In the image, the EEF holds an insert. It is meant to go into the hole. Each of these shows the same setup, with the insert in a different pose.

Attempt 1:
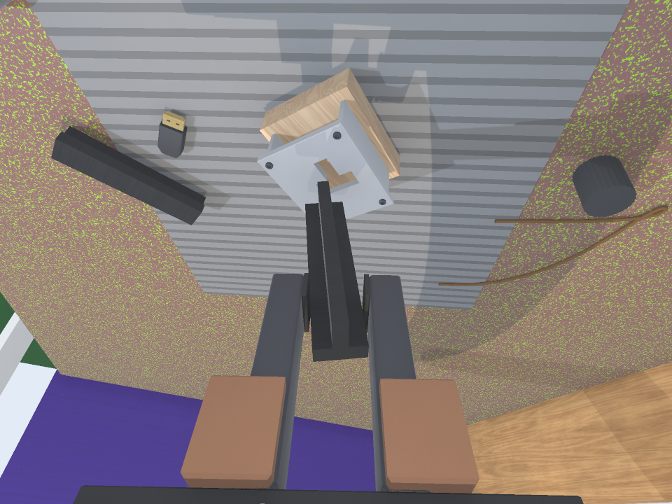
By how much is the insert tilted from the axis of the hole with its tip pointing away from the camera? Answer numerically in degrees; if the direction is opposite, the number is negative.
+14.9
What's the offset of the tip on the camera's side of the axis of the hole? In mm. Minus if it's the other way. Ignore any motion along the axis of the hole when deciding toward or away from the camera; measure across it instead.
-6.5
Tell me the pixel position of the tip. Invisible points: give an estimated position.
[323, 198]
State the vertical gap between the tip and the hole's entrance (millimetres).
13.4 mm

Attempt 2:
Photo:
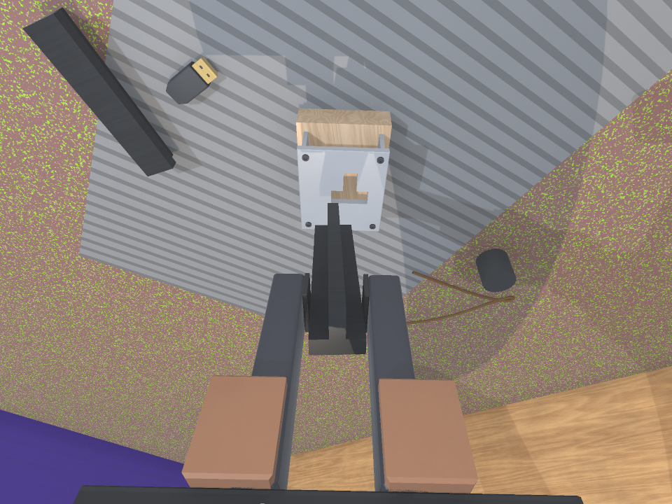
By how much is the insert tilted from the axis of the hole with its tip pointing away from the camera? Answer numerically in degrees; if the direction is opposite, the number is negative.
+17.5
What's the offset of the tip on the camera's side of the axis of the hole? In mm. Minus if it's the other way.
+0.2
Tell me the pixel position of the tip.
[333, 220]
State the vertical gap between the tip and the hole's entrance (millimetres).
32.8 mm

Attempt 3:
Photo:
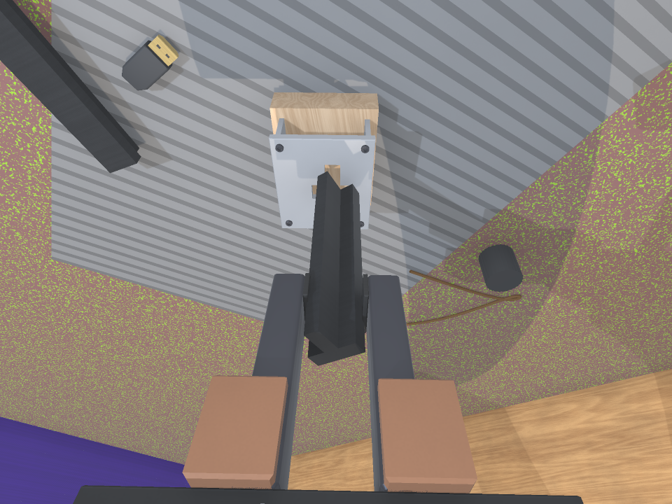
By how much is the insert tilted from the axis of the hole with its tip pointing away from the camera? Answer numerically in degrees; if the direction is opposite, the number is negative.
+2.1
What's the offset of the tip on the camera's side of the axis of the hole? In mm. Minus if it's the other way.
+1.2
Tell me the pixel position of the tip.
[332, 187]
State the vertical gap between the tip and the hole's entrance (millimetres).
6.4 mm

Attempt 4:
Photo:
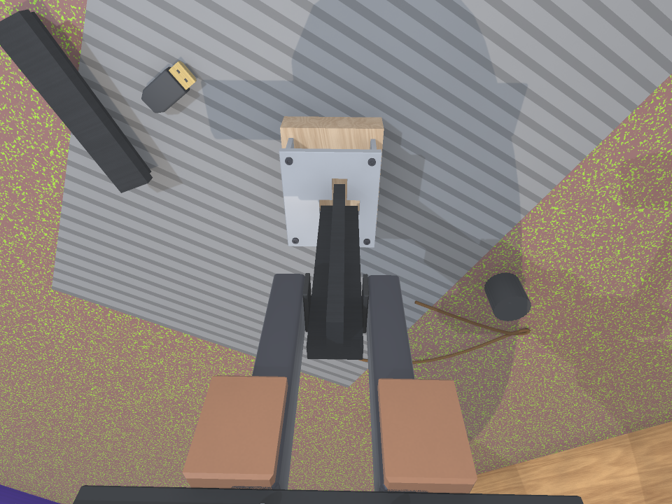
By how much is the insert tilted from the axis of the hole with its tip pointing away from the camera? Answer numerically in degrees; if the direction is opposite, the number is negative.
0.0
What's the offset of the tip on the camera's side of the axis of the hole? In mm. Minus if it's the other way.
0.0
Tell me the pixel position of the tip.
[339, 201]
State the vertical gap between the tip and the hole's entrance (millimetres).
4.4 mm

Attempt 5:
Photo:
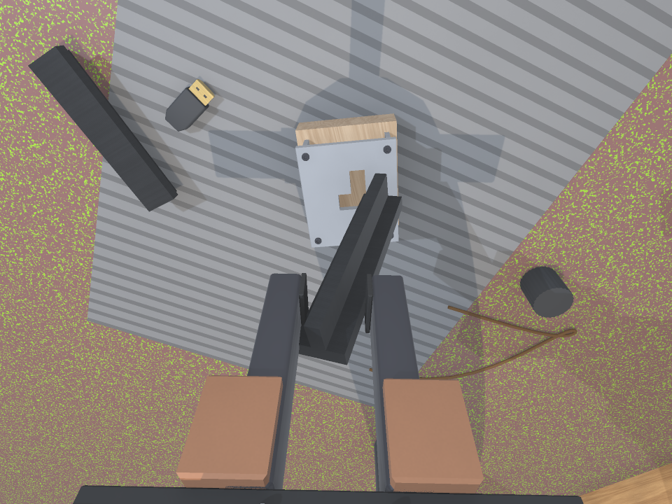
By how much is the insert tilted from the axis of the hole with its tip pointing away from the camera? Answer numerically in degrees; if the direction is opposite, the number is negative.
-11.7
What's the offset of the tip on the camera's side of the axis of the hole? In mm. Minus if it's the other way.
+3.5
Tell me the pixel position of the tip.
[382, 190]
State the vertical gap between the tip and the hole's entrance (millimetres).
12.4 mm

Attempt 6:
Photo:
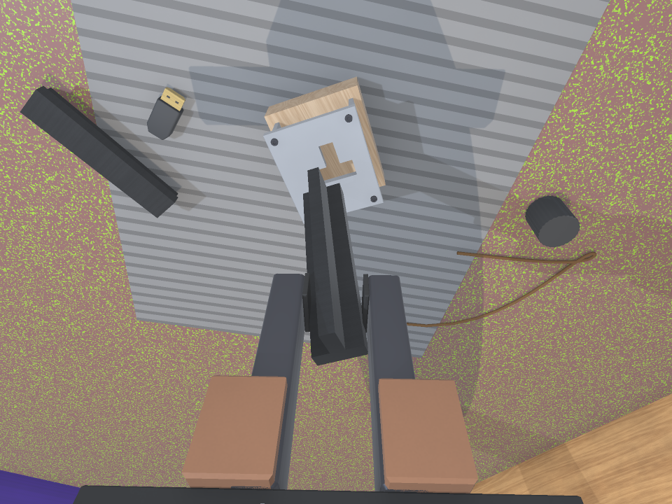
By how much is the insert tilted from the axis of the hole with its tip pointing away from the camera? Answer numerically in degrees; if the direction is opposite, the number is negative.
-8.3
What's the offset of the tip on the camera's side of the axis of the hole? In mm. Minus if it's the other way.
-1.5
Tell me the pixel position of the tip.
[319, 184]
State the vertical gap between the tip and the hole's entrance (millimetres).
27.2 mm
